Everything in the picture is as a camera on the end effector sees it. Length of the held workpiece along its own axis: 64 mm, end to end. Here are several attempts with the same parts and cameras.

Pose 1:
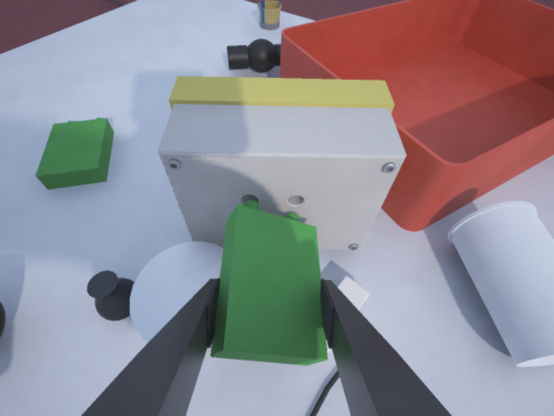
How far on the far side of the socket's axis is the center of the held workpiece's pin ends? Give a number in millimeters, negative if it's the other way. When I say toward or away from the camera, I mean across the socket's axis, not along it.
5.2

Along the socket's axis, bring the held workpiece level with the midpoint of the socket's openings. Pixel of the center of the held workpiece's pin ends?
(272, 207)

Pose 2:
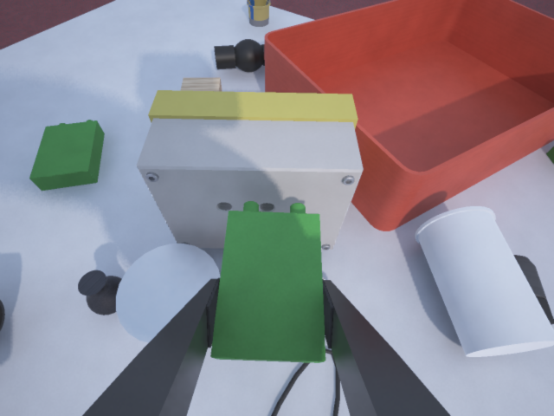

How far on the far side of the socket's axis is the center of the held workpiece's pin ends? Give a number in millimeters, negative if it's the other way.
-13.0

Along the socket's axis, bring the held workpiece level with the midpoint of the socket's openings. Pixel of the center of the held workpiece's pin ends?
(274, 193)

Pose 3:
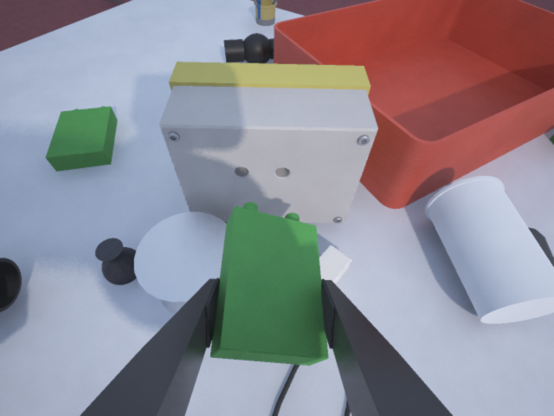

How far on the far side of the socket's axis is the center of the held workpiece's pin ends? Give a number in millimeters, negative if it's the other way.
1.7

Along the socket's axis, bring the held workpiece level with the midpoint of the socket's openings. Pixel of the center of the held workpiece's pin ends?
(272, 175)

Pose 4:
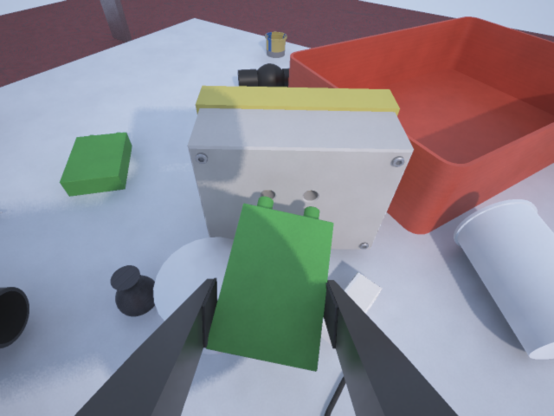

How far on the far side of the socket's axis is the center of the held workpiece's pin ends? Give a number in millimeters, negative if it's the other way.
-7.0

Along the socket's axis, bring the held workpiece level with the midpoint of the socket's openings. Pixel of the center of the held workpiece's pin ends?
(288, 186)
